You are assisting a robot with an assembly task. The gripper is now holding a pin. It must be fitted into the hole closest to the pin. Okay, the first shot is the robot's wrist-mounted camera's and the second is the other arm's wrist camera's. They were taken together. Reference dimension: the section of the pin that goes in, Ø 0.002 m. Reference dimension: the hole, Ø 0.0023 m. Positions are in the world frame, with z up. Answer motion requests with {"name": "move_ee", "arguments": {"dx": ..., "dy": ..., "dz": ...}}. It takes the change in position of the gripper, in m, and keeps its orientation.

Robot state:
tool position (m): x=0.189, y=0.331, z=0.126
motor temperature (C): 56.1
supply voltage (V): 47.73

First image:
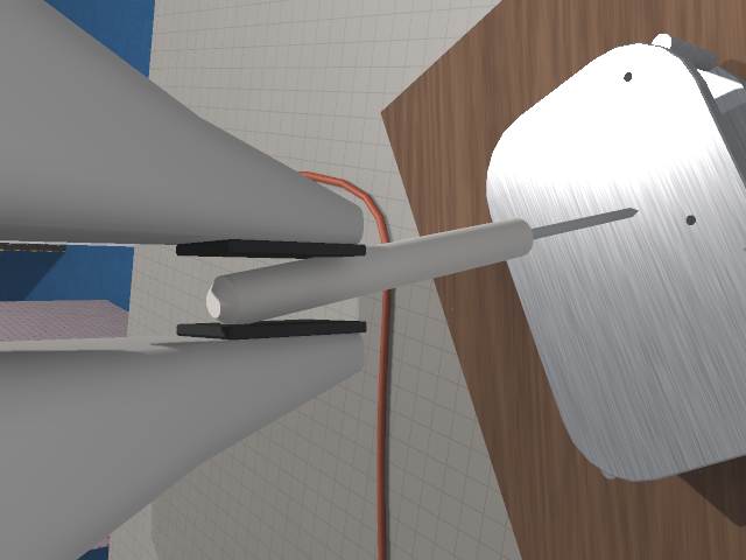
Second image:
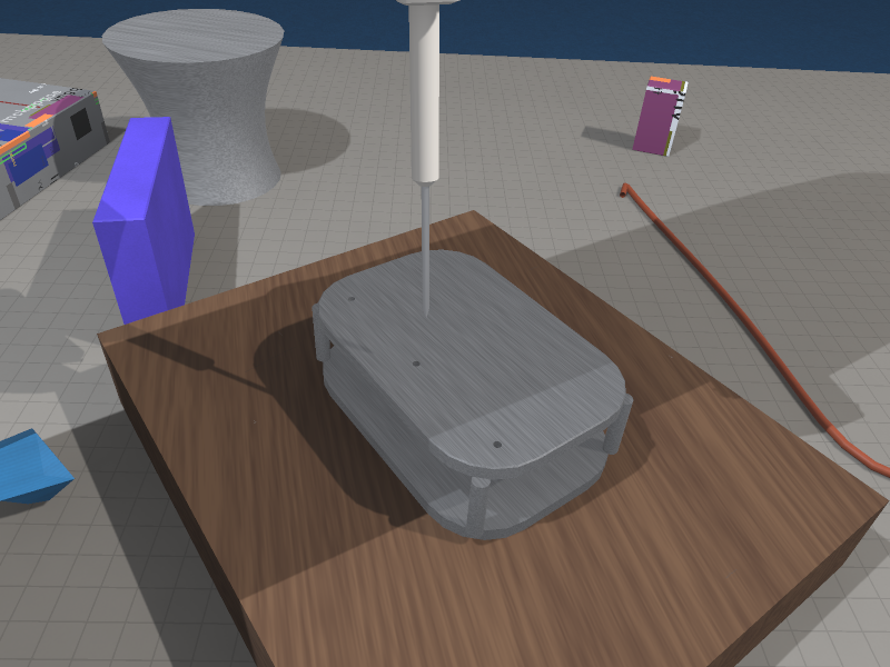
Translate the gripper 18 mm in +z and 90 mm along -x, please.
{"name": "move_ee", "arguments": {"dx": -0.090, "dy": 0.000, "dz": 0.018}}
